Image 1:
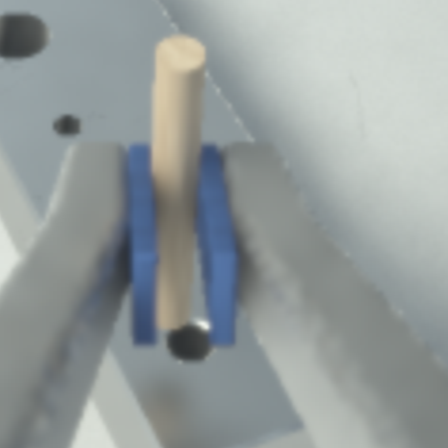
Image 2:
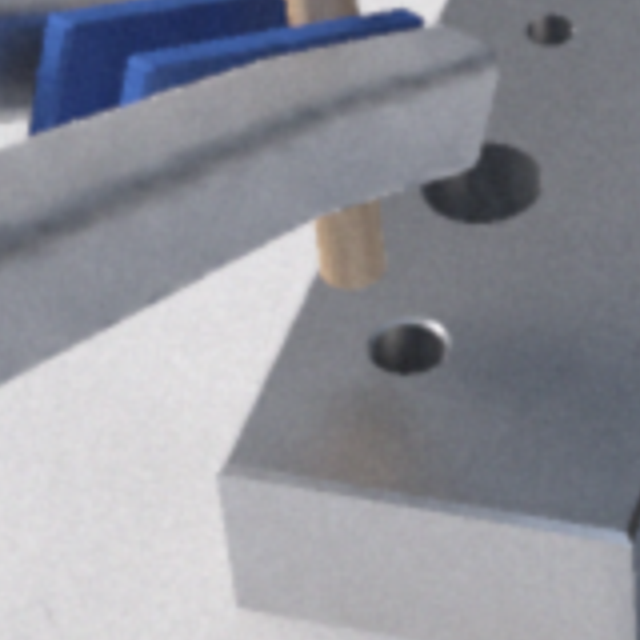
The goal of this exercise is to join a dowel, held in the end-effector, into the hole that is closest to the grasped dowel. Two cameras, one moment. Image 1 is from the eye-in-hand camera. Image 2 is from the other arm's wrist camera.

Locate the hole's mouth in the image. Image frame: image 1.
(190, 340)

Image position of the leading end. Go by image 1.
(169, 312)

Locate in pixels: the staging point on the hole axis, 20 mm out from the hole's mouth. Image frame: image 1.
(197, 233)

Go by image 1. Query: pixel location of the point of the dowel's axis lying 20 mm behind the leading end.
(174, 199)

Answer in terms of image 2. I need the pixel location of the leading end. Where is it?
(352, 267)

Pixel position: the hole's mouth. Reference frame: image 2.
(408, 346)

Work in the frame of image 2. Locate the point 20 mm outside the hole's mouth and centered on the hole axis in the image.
(388, 150)

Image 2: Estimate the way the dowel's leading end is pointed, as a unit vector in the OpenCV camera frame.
[0.01, 0.65, 0.76]

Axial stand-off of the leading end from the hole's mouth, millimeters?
8.3 mm

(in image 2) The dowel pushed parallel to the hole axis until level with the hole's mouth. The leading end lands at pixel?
(361, 345)

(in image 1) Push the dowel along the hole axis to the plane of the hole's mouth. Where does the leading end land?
(167, 355)

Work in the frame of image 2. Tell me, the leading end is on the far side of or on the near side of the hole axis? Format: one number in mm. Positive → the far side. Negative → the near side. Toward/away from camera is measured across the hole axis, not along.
0.6

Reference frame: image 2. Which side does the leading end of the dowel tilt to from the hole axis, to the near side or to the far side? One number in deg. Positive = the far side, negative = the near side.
0

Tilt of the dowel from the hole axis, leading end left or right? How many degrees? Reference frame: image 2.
0°

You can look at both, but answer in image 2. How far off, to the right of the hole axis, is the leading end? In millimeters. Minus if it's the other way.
-3.6

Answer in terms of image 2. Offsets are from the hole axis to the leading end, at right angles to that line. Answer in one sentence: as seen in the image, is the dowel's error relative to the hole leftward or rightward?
Its error is leftward.

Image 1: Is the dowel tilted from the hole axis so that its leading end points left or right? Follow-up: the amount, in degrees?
0°

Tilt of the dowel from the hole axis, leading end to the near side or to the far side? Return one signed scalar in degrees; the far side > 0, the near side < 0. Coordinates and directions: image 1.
0
